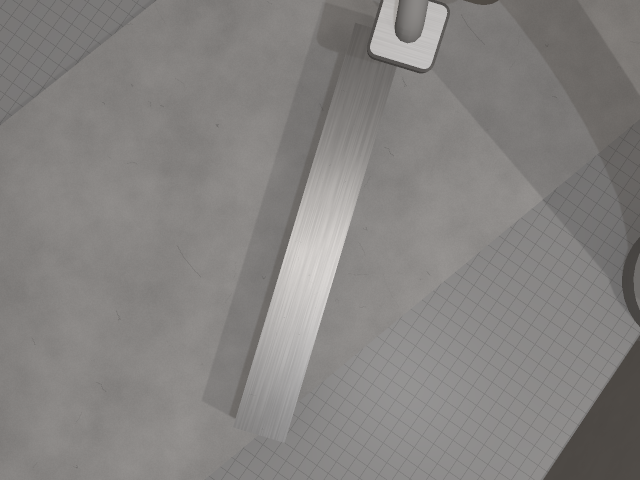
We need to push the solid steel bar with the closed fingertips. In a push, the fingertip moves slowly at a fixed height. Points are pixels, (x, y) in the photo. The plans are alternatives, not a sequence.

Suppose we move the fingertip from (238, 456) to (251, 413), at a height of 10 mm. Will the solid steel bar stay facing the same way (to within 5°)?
Yes

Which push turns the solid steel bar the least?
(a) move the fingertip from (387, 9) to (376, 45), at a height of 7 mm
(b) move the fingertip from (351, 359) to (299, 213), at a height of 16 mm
(a)
